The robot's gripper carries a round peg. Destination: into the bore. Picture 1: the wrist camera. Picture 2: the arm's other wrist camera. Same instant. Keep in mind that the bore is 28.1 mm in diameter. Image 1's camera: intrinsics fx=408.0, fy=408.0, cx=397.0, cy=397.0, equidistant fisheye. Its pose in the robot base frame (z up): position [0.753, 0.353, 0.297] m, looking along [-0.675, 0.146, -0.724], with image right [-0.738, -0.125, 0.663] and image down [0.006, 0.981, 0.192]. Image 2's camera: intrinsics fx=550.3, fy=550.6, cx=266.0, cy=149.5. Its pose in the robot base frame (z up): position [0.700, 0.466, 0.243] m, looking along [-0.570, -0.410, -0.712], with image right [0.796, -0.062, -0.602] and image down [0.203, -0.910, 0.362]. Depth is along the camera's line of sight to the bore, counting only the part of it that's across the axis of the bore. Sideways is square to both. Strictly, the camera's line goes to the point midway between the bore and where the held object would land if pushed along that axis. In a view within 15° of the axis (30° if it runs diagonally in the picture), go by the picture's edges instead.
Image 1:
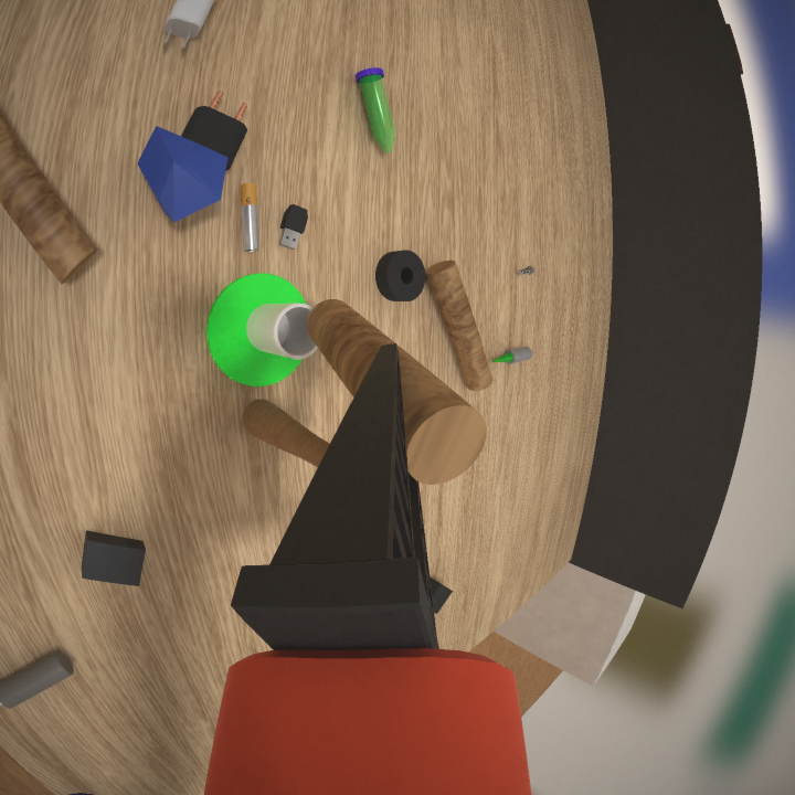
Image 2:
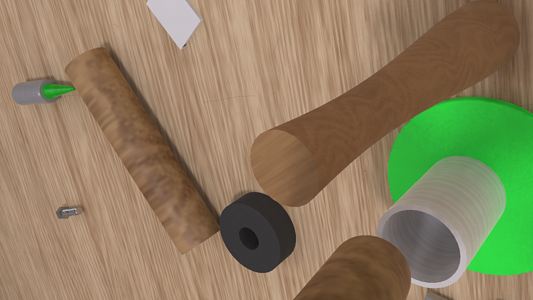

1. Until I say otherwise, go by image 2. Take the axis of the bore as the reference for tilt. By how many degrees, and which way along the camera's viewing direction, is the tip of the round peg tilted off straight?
20.4° away from the camera

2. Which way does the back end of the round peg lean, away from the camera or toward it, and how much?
Toward the camera, 20.4 degrees.

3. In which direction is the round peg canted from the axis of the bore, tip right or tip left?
left

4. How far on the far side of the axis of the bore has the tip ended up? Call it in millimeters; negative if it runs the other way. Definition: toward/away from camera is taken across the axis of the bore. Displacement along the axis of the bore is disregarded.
11

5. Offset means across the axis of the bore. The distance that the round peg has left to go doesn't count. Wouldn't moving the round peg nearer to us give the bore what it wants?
Yes

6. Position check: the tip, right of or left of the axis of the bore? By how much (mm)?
left, 6 mm
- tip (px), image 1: [330, 323]
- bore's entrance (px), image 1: [299, 331]
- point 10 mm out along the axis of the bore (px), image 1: [308, 332]
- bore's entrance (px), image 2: [419, 246]
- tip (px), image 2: [369, 274]
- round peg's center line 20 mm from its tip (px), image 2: [355, 297]
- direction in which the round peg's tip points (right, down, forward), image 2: [0.38, -0.15, 0.91]
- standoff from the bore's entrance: 15 mm
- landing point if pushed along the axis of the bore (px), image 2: [389, 252]
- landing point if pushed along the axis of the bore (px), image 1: [317, 322]

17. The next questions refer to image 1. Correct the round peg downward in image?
Yes

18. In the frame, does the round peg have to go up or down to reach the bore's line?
It has to go down in the frame.
